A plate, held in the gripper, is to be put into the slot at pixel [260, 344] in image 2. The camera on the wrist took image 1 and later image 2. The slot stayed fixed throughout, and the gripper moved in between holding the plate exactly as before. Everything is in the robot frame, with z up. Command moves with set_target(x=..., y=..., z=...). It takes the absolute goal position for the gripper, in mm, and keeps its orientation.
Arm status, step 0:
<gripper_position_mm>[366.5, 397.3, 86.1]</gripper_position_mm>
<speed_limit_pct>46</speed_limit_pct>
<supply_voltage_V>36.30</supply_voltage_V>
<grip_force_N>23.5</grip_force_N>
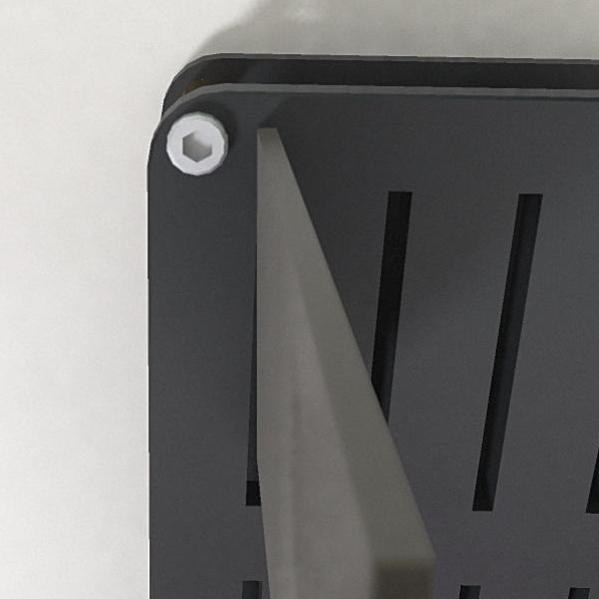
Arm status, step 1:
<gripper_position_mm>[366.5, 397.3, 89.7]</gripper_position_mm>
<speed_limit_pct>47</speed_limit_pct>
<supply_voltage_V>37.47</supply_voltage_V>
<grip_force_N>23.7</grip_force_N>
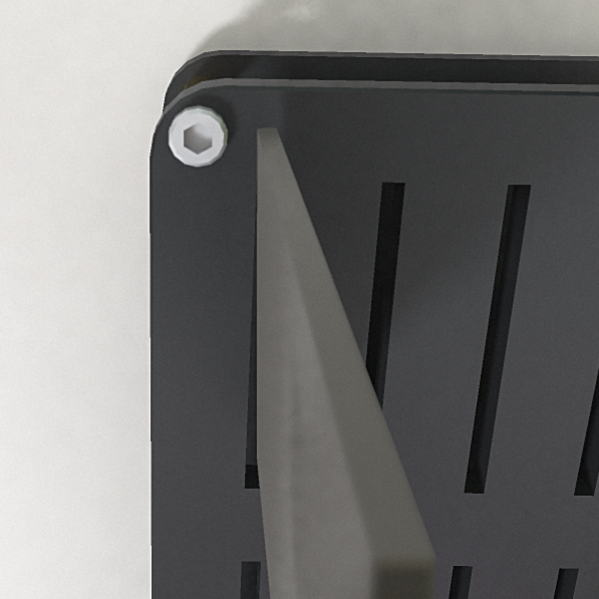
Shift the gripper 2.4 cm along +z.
set_target(x=366.5, y=397.3, z=113.7)
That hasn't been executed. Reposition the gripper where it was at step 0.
set_target(x=366.5, y=397.3, z=86.1)
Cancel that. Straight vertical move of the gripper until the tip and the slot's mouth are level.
set_target(x=366.5, y=397.3, z=85.8)
